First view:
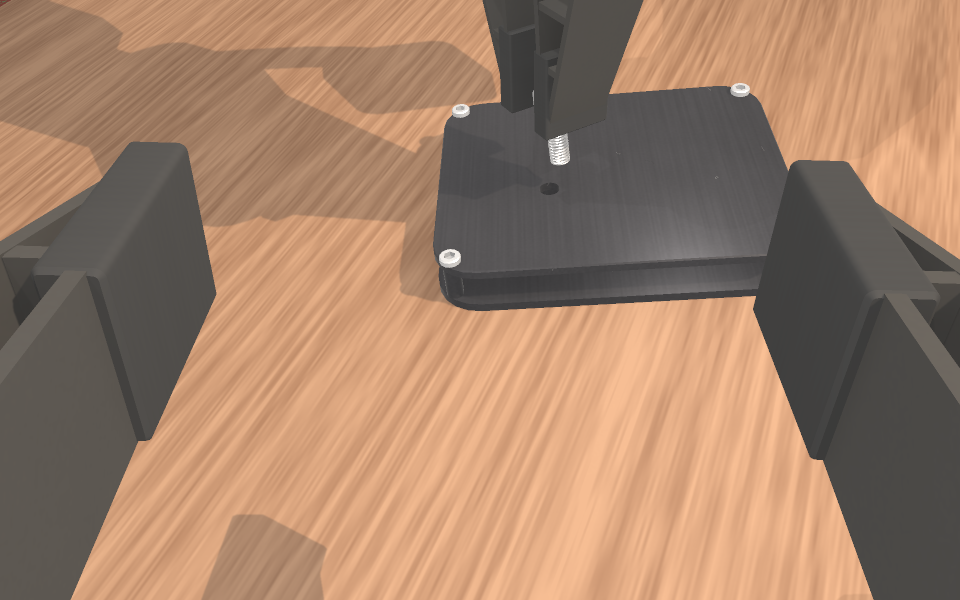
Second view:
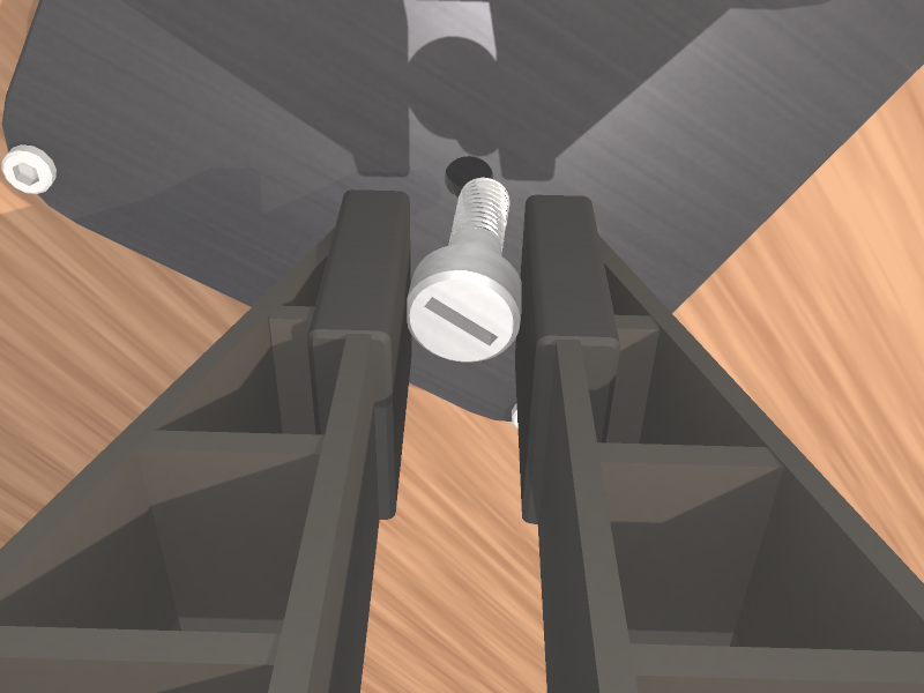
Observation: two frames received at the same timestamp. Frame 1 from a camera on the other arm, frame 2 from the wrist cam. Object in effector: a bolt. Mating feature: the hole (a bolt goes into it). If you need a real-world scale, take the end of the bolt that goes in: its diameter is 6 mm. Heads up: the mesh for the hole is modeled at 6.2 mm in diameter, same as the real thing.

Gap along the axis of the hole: 10.1 mm
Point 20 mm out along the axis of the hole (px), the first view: [546, 133]
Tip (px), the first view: [560, 160]

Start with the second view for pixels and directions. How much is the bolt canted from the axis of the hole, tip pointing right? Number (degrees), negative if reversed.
5.7

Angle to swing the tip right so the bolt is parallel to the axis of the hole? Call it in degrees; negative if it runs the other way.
-5.7
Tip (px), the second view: [484, 198]
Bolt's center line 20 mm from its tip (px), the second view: [464, 303]
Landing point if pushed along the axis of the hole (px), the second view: [484, 156]

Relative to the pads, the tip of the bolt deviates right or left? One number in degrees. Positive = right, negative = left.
5.6
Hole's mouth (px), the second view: [468, 178]

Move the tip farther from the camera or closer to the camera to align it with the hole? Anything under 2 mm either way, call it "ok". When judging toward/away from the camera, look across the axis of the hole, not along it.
Farther

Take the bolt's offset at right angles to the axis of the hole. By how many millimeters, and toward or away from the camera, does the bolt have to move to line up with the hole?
3.1 mm away from the camera.
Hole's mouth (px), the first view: [549, 188]
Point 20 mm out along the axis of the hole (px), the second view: [466, 270]
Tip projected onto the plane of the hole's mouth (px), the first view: [561, 187]
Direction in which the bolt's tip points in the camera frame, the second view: [0.12, -0.64, 0.76]

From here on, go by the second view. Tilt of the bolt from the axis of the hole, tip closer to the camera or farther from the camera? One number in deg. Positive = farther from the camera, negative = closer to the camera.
-0.2
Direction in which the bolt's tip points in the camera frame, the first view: [0.15, 0.77, 0.62]
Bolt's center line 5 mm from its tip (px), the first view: [558, 145]
